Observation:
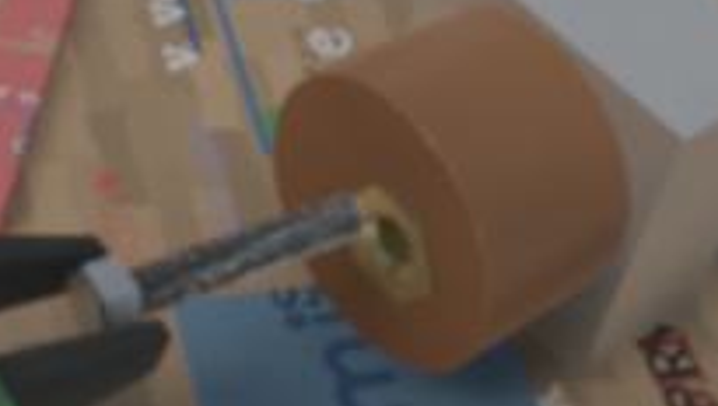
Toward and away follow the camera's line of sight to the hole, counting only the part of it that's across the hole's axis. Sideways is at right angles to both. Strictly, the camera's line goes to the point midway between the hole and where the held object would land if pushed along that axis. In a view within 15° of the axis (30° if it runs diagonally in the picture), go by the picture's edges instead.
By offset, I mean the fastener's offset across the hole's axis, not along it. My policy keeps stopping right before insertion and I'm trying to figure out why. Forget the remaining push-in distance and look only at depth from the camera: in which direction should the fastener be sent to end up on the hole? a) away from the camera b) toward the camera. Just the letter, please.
a
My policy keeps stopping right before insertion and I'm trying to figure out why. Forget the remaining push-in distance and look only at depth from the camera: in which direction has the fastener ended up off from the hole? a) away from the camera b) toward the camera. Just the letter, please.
b
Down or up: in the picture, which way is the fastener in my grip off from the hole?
up
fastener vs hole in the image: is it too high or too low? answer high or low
high
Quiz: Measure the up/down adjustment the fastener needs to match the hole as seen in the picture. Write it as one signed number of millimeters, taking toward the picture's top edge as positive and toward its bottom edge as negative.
-7.2 mm
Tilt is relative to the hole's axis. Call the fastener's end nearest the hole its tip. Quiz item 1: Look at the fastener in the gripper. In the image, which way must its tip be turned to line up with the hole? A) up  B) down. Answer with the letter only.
A
